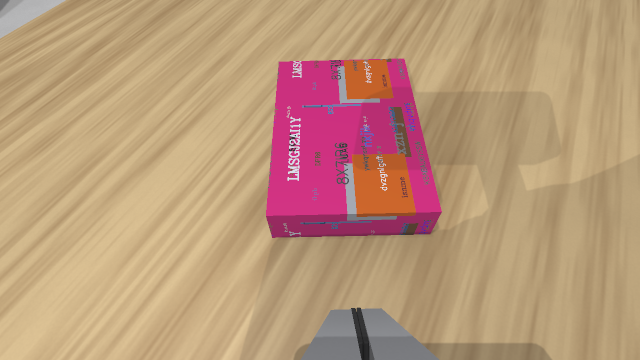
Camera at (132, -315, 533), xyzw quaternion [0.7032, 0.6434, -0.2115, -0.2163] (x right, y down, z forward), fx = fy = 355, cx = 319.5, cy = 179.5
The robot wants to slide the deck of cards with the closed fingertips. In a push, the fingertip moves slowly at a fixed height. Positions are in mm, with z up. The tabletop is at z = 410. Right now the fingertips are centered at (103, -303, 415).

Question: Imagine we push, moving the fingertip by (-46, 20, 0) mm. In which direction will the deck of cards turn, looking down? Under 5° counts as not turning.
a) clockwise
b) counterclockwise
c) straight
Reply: b
